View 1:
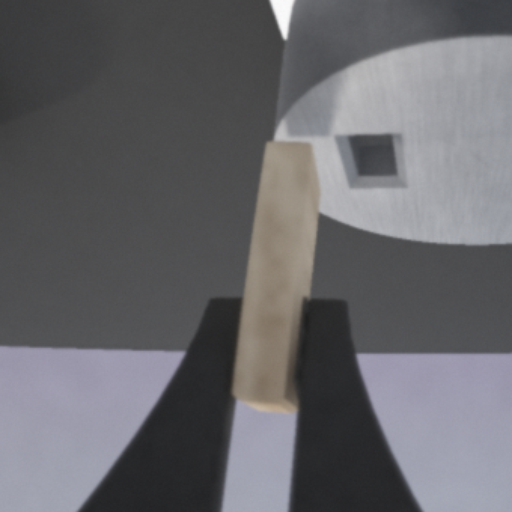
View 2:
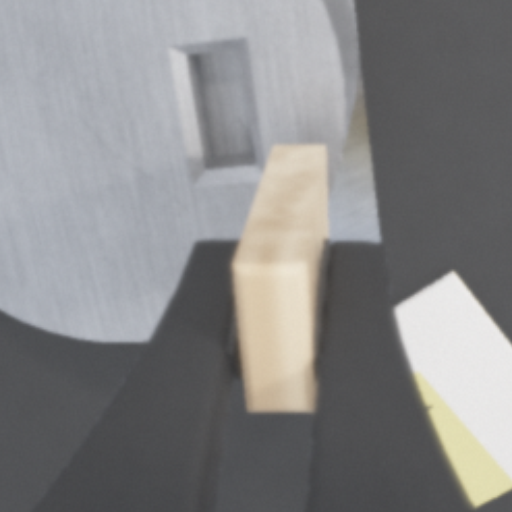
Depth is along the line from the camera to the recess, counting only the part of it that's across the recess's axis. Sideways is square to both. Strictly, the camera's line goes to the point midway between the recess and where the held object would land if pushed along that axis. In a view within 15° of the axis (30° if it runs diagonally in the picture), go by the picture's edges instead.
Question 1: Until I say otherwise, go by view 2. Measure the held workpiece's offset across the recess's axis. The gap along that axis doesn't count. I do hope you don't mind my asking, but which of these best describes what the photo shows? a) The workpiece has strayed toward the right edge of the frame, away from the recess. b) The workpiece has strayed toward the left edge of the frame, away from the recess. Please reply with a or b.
a
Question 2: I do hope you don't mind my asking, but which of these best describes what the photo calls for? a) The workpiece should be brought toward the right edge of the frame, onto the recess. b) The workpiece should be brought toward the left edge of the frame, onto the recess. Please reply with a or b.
b
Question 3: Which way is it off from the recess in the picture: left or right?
Right
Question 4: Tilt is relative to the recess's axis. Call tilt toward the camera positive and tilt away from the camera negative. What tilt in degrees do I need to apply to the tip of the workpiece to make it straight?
+2°
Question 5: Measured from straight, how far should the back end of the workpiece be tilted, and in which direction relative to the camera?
2°, away from the camera
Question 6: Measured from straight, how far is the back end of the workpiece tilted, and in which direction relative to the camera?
2°, toward the camera
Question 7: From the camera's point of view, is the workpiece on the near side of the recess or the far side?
The far side.
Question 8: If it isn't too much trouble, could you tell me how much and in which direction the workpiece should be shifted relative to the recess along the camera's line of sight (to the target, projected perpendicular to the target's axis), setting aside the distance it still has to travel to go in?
4 mm toward the camera
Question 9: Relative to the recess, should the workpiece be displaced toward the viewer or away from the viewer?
Toward the viewer
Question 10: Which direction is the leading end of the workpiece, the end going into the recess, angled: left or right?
left
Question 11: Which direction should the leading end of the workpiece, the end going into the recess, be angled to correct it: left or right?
right
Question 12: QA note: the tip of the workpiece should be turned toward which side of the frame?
Right
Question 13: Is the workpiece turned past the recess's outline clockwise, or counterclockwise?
clockwise
